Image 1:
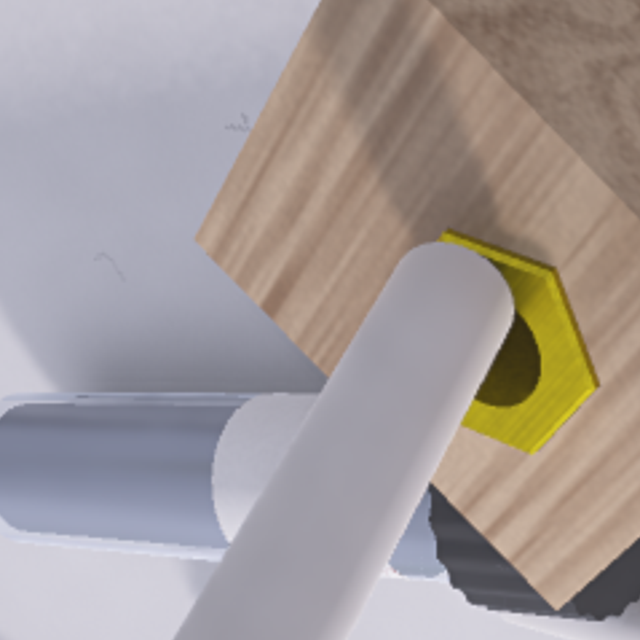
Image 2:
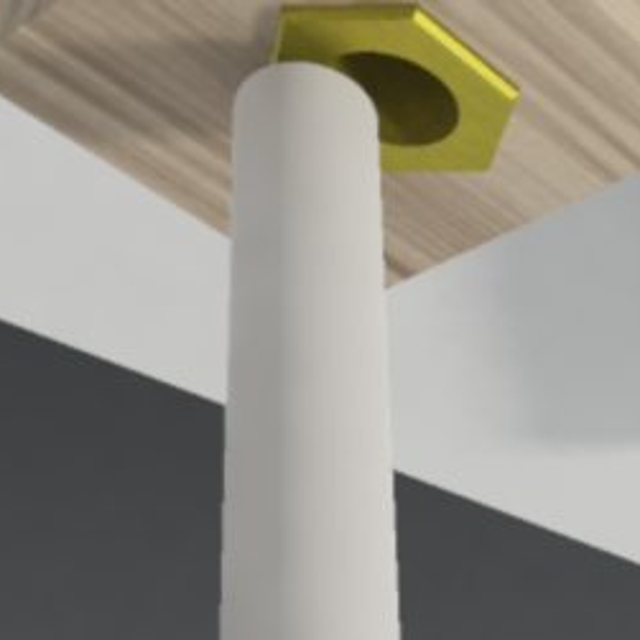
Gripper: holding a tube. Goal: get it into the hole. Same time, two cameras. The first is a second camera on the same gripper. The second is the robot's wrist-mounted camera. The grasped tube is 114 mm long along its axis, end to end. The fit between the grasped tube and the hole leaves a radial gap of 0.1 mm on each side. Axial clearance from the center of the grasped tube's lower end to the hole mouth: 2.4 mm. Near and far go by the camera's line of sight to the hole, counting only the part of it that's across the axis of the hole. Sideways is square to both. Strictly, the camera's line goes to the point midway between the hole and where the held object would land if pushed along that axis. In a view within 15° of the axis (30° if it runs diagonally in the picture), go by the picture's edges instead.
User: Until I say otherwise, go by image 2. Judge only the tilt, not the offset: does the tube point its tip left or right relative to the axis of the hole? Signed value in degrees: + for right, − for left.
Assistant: -8
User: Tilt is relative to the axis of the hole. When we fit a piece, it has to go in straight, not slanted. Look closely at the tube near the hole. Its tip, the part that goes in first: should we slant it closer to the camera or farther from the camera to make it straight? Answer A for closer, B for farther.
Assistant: A
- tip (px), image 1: [452, 297]
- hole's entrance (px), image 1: [486, 349]
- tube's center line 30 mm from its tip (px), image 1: [290, 588]
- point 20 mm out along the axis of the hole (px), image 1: [330, 483]
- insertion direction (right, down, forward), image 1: [0.56, -0.59, 0.58]
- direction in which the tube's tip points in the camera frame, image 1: [0.36, -0.75, 0.56]
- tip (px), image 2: [306, 118]
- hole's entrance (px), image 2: [389, 100]
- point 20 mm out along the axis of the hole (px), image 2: [345, 334]
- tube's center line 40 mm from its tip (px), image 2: [310, 571]
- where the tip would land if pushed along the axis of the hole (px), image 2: [312, 91]
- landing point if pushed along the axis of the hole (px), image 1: [470, 283]
